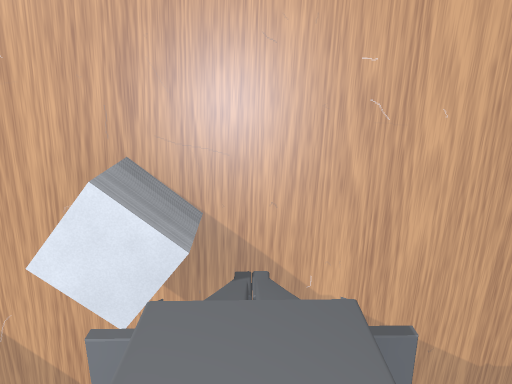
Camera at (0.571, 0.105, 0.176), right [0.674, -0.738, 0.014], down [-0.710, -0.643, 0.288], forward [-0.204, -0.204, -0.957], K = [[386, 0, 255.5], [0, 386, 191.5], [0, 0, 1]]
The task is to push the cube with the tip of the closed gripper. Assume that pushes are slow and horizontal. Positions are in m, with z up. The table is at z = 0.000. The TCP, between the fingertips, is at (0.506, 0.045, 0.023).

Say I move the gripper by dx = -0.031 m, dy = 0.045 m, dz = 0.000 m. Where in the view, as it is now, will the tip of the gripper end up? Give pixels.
(128, 268)

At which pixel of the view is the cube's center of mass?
(125, 237)

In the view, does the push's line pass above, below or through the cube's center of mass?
Below it

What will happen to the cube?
It slides, and turns clockwise by about 40° (seen from above).

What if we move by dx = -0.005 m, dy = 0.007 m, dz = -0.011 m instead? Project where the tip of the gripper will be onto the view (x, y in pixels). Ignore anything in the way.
(233, 270)

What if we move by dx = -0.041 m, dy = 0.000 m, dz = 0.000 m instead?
(193, 341)

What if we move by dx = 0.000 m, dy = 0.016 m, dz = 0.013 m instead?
(222, 276)

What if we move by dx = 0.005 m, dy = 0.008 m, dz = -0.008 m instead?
(247, 257)

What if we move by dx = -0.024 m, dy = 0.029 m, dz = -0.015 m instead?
(174, 263)
